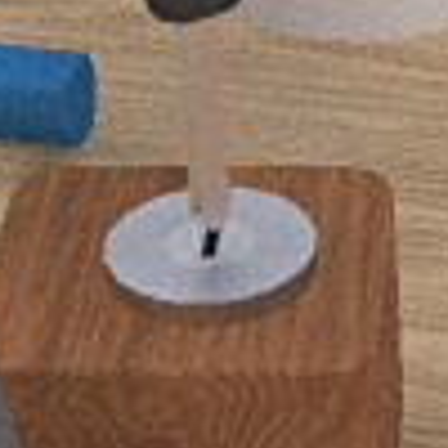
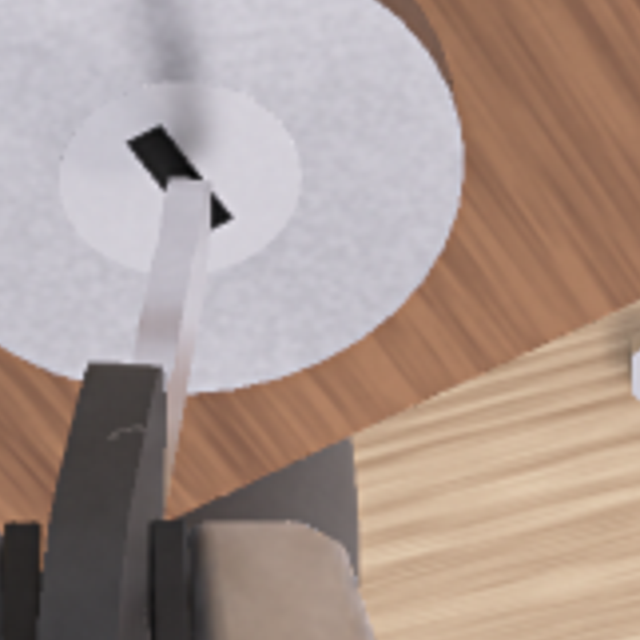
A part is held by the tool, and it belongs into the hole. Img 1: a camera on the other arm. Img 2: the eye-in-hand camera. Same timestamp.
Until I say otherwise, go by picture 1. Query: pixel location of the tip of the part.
(214, 227)
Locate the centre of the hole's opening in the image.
(210, 242)
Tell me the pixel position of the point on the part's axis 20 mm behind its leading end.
(204, 94)
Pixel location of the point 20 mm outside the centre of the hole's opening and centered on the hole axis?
(195, 123)
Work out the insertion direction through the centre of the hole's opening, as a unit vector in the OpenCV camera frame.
[0.01, 0.73, 0.69]
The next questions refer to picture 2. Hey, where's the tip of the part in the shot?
(193, 200)
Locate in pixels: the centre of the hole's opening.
(180, 180)
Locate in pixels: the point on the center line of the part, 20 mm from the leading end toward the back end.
(156, 383)
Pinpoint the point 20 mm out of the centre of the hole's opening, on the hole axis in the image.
(192, 427)
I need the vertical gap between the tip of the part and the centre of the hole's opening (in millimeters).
2.5 mm
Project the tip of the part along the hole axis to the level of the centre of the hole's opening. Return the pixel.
(191, 172)
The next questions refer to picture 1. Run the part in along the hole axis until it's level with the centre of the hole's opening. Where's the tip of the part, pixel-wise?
(216, 242)
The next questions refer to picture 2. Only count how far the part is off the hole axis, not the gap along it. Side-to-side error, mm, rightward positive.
0.7 mm
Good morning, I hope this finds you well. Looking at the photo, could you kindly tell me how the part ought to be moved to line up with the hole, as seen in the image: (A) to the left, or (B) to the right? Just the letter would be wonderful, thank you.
A
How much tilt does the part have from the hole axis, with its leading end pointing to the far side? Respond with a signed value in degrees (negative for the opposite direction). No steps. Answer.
12
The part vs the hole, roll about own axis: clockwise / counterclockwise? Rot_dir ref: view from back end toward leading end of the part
Clockwise
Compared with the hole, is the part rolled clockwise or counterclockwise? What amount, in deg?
Clockwise, 32°
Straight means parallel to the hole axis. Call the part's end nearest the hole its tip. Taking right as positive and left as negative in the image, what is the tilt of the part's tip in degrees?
7°
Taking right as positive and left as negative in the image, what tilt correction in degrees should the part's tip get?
-7°
